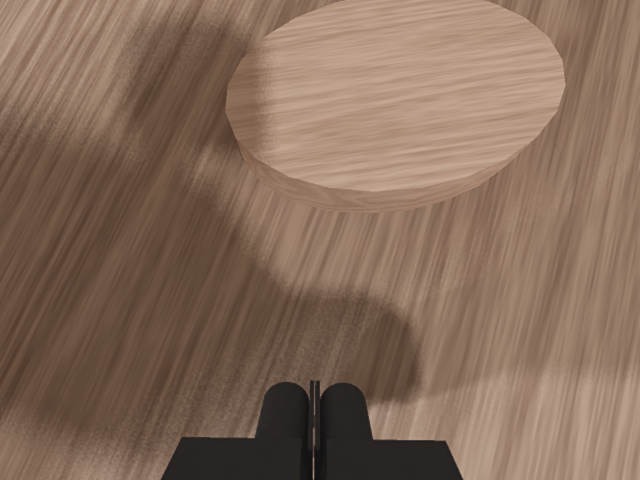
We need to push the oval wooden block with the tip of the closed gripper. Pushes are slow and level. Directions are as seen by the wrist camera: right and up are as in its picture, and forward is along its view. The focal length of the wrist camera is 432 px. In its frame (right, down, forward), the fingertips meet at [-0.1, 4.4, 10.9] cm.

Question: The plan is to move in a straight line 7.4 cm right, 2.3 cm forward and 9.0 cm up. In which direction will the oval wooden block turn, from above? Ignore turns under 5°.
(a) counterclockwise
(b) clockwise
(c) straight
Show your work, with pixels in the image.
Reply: The push goes from [314, 413] to [558, 90].
In the image, it goes mostly up.
The center of mass is at [391, 104]. Projected to the push's height, it's at [392, 99].
The push's line passes right of the center of mass.
Pushing up, right of the center of mass, turns it counterclockwise.
Answer: a

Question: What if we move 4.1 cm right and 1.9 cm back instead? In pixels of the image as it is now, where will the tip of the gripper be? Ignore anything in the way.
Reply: [507, 449]
